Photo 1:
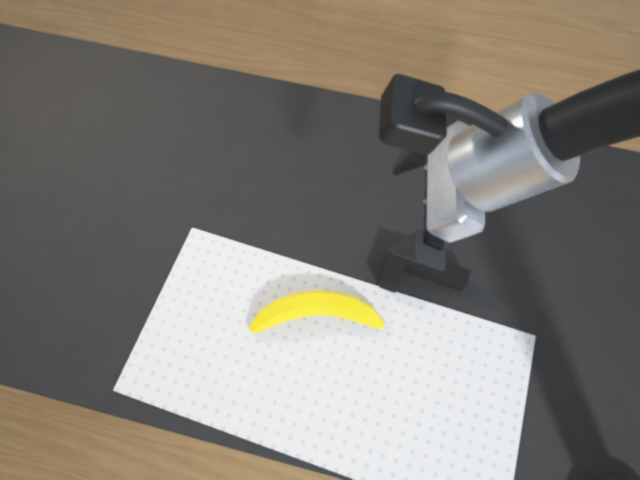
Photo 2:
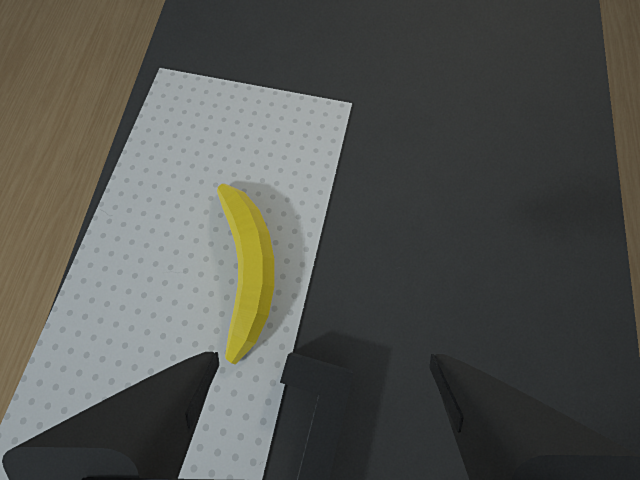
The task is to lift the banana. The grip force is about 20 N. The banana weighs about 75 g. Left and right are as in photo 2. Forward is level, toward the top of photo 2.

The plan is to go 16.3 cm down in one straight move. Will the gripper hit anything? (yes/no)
yes
